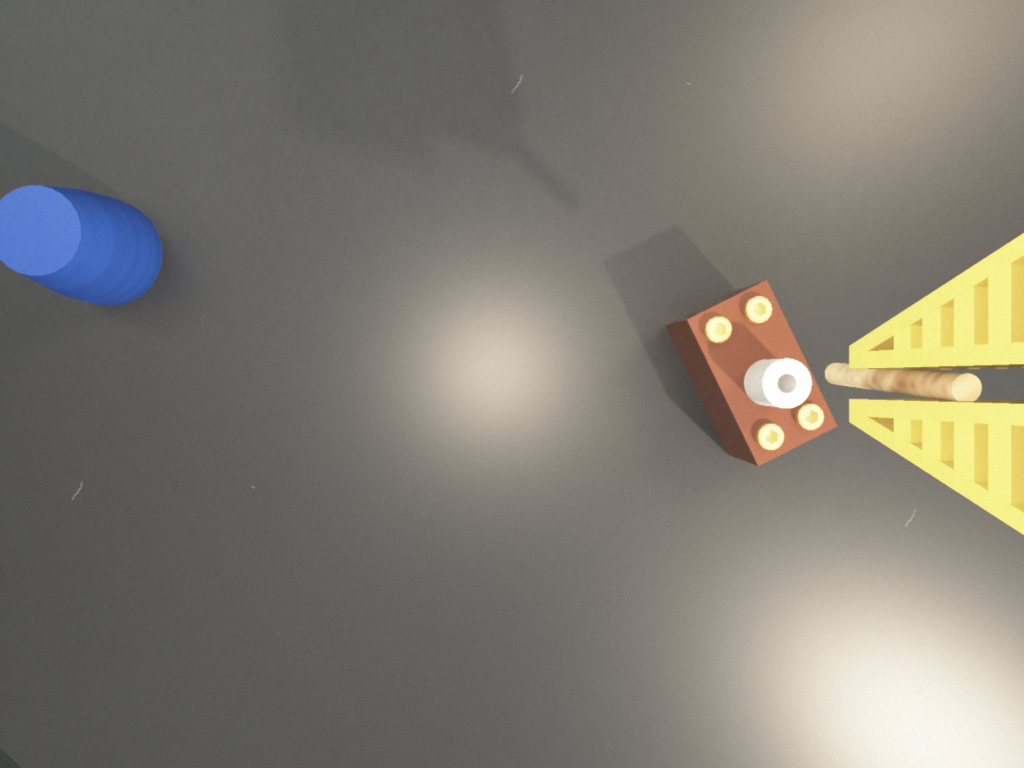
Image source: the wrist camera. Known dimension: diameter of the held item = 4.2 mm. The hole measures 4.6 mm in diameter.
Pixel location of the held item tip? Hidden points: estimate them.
[835, 373]
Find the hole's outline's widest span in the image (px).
20 px
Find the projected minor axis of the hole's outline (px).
19 px
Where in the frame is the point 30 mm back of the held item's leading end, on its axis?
[931, 384]
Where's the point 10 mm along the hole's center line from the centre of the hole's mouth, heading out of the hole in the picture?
[808, 384]
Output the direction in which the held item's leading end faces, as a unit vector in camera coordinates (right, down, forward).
[0.00, -0.07, 1.00]
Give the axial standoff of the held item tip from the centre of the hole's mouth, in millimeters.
21.0 mm
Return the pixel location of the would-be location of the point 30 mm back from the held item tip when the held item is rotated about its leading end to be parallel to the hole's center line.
[937, 374]
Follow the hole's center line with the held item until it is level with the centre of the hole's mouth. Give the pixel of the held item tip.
[788, 372]
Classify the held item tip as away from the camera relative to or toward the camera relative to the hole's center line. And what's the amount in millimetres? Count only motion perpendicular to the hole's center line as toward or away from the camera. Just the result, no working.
0.0 mm
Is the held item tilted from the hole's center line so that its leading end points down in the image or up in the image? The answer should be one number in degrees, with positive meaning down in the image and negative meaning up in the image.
-3
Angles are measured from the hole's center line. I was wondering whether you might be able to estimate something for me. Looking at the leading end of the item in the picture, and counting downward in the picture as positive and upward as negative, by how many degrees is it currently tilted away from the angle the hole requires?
-3°
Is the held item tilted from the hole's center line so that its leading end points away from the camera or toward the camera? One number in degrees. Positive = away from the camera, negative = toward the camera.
1
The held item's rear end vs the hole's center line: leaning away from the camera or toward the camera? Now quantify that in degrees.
Toward, 1 deg
